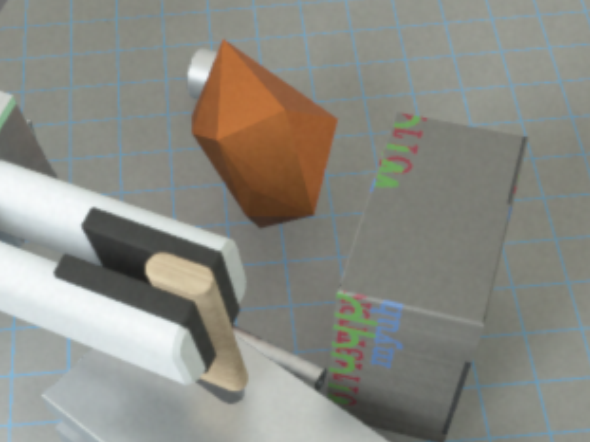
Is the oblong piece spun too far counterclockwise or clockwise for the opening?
Counterclockwise
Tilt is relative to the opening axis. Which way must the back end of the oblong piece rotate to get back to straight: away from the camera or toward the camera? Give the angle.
Away from the camera, 7°
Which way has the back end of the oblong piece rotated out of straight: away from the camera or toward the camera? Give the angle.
Toward the camera, 7°
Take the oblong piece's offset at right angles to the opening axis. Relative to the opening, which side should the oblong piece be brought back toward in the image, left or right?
Left
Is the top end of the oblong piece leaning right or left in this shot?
Left.
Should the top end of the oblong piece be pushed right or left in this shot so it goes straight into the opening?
Right.
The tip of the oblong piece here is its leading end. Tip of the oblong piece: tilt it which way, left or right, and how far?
8° to the left
